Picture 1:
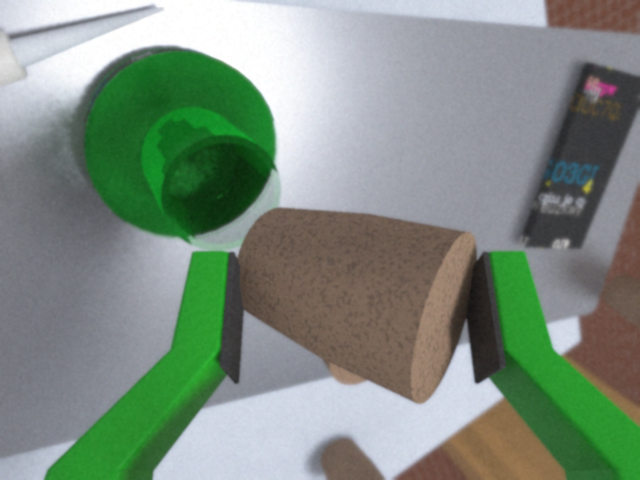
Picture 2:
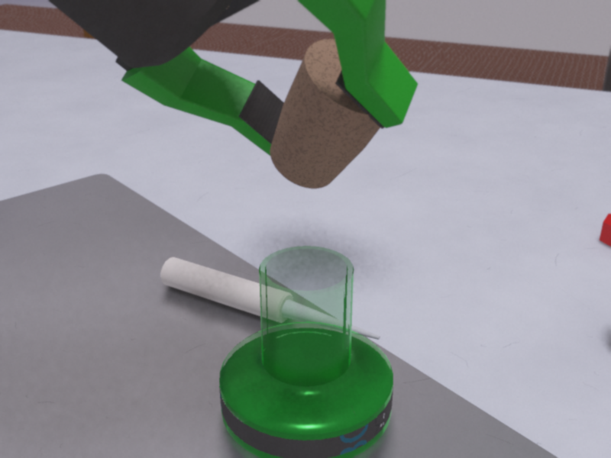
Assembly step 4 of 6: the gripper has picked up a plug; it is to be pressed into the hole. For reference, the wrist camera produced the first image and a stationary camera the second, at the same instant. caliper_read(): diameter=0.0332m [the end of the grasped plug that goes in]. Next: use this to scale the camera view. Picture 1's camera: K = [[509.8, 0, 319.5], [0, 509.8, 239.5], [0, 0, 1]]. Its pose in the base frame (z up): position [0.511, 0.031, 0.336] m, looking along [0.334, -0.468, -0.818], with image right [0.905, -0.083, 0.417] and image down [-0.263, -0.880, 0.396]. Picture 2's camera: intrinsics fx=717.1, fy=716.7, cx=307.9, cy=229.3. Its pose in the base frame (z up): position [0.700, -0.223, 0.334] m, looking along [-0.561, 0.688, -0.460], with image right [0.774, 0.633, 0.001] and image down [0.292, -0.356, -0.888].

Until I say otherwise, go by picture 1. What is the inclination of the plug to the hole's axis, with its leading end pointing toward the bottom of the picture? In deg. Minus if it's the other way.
0
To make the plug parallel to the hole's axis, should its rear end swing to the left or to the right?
Left
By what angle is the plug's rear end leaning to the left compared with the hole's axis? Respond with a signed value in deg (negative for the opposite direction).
-33
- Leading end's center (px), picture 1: (271, 261)
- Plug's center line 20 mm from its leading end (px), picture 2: (324, 124)
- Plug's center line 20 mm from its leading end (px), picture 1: (343, 284)
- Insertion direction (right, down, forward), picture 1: [-0.42, -0.40, 0.82]
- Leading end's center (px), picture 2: (303, 160)
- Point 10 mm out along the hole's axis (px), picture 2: (306, 247)
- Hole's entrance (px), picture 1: (223, 195)
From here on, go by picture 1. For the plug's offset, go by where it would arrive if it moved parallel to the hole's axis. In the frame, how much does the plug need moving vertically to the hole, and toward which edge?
0.6 mm, toward the top edge
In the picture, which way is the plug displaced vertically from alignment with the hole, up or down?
Down
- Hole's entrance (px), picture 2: (306, 268)
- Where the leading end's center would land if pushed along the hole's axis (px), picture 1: (221, 197)
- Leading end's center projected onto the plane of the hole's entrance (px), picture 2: (303, 268)
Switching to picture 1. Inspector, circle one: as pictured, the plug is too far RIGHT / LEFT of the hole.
Left
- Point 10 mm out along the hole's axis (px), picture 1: (232, 206)
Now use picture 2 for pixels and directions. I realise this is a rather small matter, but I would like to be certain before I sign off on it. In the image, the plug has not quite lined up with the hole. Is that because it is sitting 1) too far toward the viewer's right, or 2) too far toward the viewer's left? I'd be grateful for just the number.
2
